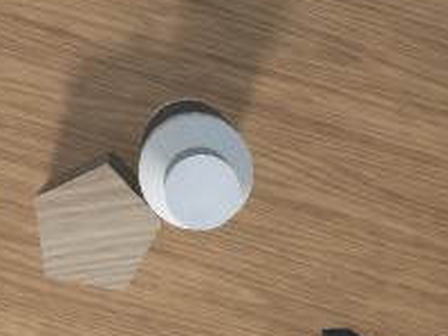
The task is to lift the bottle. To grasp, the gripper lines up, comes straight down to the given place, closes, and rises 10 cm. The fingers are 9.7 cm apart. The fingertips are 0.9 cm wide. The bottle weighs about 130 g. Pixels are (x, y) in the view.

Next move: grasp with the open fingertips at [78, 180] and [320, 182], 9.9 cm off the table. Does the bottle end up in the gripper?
Yes
